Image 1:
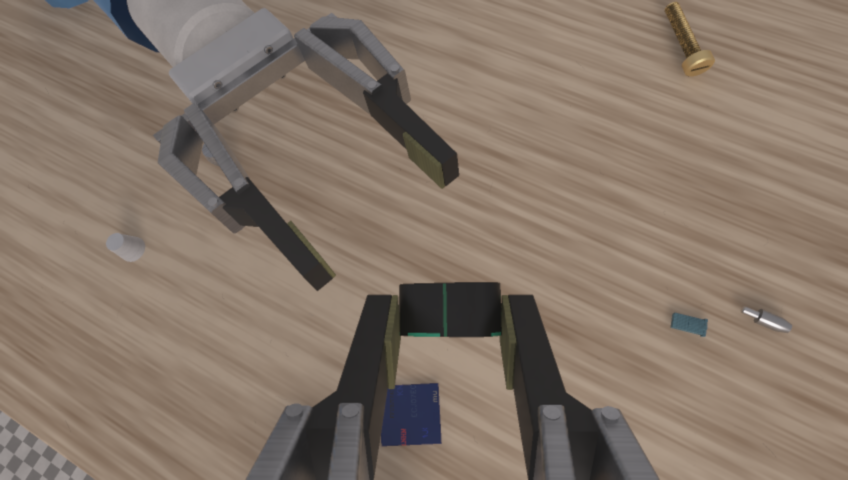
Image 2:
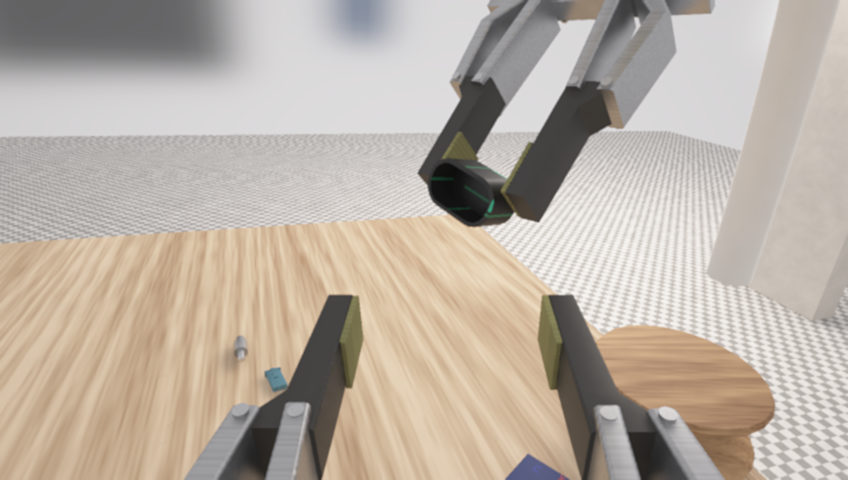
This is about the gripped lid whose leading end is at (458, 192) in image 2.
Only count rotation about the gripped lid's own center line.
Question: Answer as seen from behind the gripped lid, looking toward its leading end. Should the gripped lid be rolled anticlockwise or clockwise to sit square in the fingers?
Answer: clockwise
